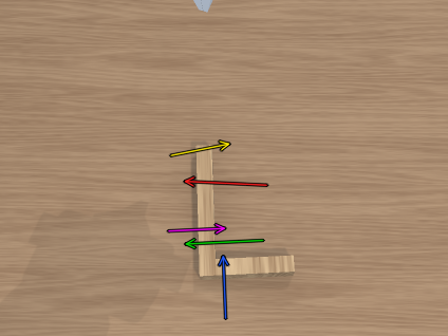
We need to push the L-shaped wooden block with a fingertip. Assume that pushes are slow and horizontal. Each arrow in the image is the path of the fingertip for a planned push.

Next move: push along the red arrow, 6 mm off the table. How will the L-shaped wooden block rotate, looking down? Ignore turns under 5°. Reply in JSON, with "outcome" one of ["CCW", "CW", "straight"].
{"outcome": "CCW"}
